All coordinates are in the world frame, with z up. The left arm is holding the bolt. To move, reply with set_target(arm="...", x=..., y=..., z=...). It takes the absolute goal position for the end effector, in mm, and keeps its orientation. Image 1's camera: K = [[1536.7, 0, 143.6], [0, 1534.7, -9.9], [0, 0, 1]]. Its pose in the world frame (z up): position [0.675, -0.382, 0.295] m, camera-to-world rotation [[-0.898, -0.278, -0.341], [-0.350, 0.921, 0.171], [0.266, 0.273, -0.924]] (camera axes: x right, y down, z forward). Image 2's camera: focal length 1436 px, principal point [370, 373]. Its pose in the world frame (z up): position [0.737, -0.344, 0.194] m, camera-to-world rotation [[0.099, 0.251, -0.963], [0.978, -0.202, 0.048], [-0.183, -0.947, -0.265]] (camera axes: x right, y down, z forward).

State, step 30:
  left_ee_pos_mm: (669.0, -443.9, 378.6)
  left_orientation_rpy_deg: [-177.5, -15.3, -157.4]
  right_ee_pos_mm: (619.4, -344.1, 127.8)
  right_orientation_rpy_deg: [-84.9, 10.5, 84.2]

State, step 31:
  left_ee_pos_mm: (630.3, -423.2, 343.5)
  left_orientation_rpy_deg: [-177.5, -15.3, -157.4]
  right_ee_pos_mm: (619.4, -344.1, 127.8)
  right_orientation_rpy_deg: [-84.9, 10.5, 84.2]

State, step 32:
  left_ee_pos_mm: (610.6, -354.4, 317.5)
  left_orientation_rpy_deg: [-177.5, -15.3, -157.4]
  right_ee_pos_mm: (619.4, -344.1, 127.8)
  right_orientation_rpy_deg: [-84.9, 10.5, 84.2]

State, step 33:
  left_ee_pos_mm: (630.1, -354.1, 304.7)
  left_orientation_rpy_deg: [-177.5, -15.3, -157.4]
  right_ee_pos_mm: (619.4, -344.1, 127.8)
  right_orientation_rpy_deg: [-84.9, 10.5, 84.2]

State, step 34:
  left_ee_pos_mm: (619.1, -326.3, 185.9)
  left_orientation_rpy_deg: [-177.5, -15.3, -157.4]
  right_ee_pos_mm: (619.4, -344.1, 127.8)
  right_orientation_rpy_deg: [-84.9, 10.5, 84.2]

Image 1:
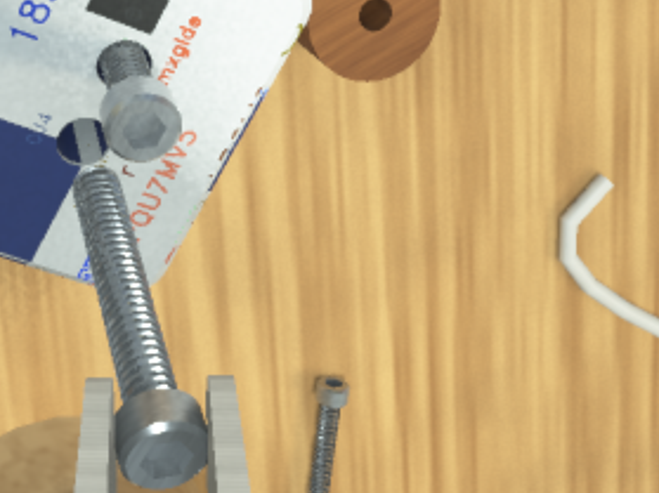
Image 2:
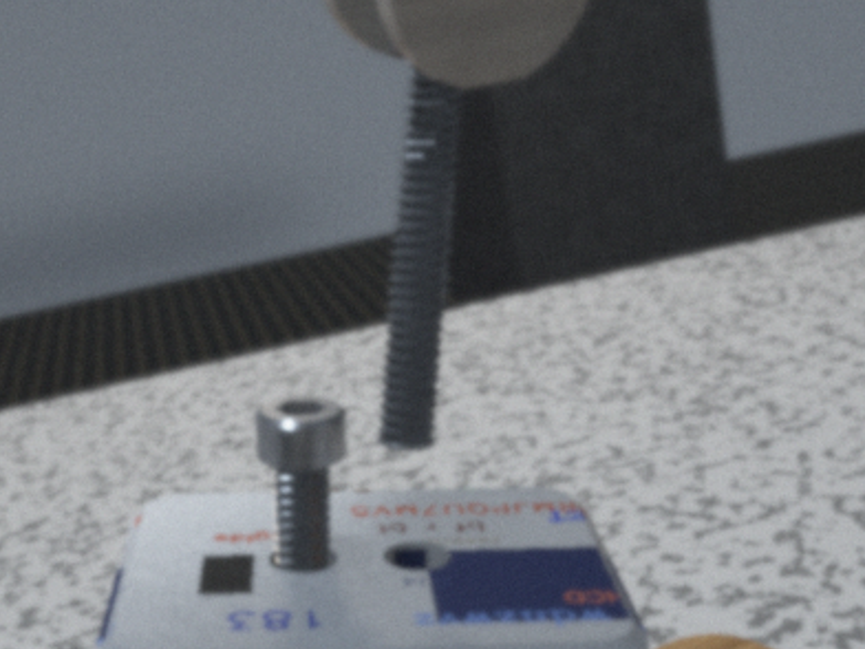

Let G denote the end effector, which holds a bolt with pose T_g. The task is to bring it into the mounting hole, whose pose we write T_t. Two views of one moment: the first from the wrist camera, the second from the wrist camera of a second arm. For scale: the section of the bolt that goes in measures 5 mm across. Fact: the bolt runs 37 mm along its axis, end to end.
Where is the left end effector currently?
(619.1, -326.3, 185.9)

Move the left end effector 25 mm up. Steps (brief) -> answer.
Now at (619.1, -326.3, 185.9)
Move by (0.0, 0.0, 25.0)
x: 619.1 + 0.0 = 619.1
y: -326.3 + 0.0 = -326.3
z: 185.9 + 25.0 = 210.9
=> set_target(arm="left", x=619.1, y=-326.3, z=210.9)

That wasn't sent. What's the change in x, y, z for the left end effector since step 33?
(-11.0, 27.8, -118.8)
